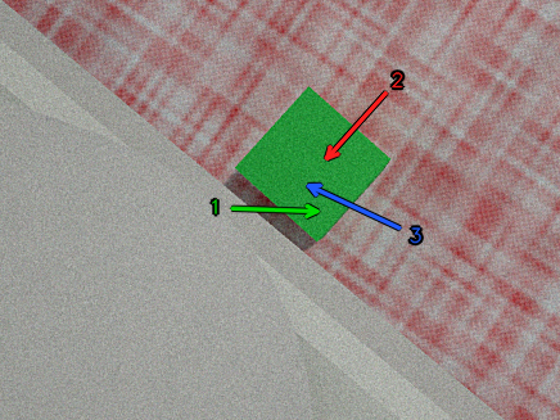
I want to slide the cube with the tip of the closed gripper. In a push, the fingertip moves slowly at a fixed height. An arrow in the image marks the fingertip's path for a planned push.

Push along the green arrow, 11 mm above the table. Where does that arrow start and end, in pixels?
From (232, 208) to (317, 211)

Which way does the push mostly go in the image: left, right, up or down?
right

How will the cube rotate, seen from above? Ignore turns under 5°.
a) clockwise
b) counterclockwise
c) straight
b
